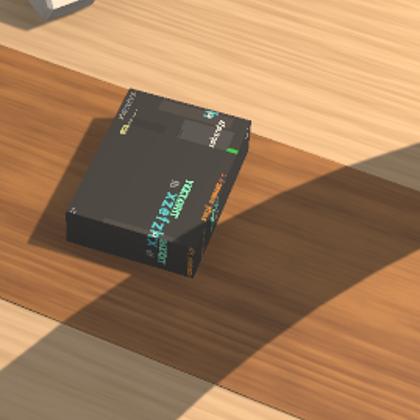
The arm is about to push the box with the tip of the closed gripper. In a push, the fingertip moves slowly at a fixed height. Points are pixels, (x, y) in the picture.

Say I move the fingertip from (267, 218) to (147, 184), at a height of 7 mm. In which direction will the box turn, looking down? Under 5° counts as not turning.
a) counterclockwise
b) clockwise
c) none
c
